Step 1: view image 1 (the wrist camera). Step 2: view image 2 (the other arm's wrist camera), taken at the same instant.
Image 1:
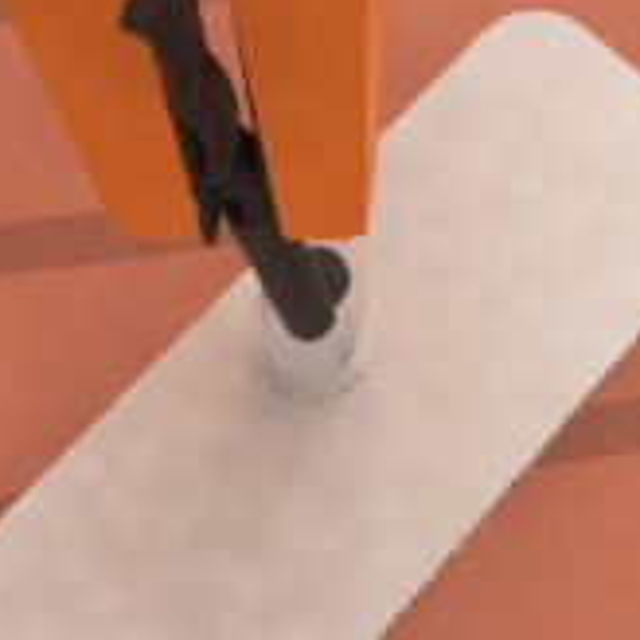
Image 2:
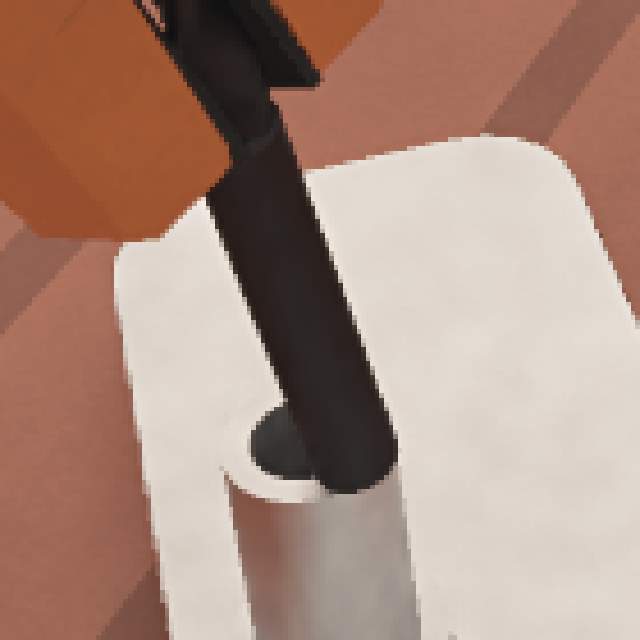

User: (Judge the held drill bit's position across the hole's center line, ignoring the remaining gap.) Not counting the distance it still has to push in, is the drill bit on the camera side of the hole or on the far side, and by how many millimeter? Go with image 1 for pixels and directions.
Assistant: On the camera side, 4.3 mm.
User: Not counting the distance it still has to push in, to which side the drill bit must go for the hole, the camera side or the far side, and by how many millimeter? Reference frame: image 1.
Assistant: To the far side, 4.3 mm.
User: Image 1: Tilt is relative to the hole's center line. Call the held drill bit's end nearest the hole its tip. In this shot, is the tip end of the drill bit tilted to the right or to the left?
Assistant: It's tilted to the right.
